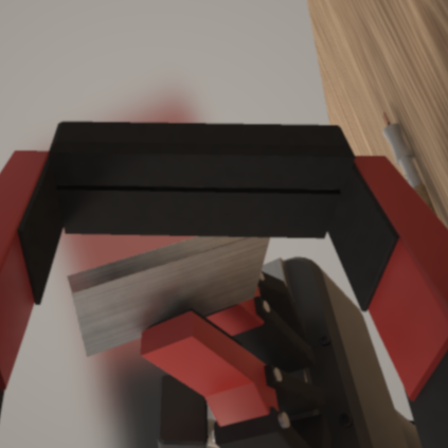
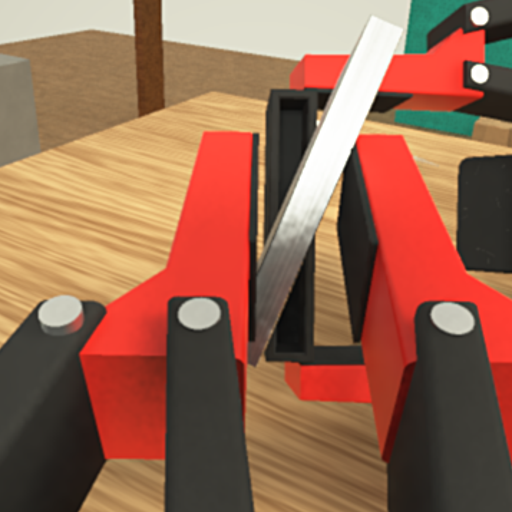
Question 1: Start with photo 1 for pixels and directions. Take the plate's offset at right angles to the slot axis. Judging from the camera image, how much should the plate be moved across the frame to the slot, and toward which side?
4.8 mm toward the right

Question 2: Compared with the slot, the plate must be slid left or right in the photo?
Right

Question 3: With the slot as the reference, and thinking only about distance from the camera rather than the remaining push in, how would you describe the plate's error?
Closer to the camera than the target

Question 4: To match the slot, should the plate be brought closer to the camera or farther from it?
Farther

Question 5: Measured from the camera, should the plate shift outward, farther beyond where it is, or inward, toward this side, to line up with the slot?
Outward

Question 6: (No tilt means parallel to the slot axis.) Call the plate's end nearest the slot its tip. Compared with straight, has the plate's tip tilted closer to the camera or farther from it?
Closer to the camera.
